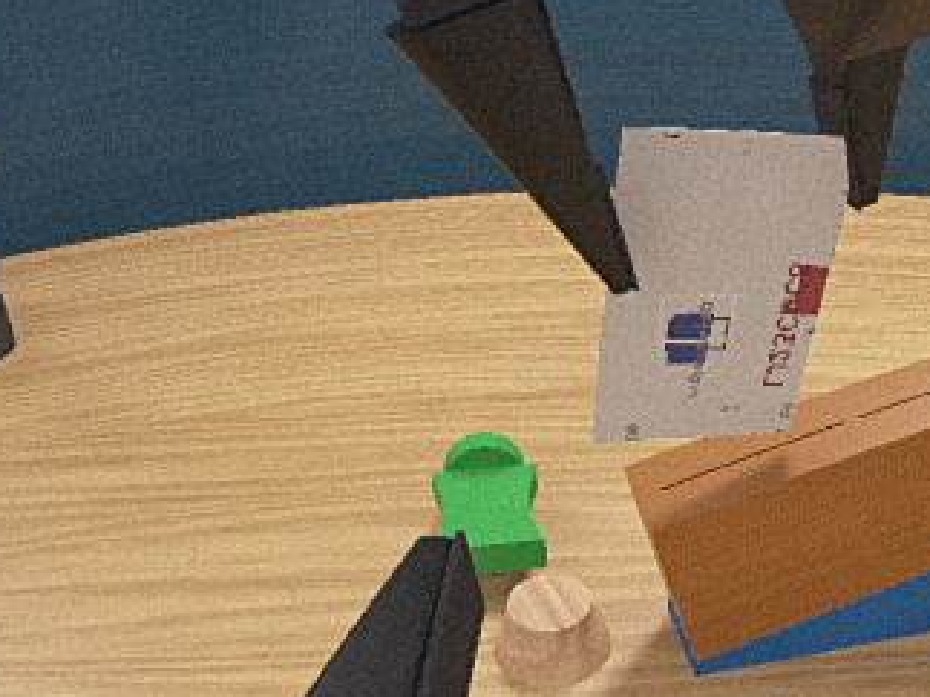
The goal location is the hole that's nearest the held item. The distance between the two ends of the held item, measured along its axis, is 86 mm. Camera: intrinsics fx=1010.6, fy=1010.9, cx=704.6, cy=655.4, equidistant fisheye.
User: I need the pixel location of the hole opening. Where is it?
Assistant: (754, 454)
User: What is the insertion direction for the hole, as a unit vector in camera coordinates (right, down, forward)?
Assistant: [0.22, 0.63, 0.74]
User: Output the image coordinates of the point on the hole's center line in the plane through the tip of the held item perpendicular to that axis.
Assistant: (744, 415)
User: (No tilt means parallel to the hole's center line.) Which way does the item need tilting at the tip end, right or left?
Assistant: Right
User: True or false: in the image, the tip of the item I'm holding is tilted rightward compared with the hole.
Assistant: False
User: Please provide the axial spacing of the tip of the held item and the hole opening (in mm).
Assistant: 13.5 mm
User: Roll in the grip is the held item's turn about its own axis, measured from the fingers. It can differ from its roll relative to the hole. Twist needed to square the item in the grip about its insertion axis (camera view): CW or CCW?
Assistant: CCW
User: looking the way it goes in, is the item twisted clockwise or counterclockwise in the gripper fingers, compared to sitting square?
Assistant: clockwise
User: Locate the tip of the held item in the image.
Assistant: (691, 436)
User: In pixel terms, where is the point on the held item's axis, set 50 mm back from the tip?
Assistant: (721, 272)
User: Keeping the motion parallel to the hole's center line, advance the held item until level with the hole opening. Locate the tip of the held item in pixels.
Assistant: (703, 475)
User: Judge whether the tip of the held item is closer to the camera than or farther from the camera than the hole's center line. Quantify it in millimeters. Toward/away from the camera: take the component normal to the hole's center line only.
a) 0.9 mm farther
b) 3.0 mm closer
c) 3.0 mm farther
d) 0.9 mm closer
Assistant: b
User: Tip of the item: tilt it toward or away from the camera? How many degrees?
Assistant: Toward, 4°
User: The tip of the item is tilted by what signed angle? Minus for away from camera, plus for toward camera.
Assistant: -4°
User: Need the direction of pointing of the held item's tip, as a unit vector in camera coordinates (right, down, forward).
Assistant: [-0.14, 0.63, 0.77]
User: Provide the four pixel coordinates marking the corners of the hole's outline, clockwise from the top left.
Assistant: (664, 486), (840, 422), (842, 424), (665, 489)
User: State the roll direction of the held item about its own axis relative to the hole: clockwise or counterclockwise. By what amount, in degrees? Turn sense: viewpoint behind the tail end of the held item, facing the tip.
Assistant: clockwise, 2 deg
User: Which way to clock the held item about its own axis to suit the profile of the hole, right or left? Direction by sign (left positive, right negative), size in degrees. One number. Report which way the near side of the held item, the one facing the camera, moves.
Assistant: -2
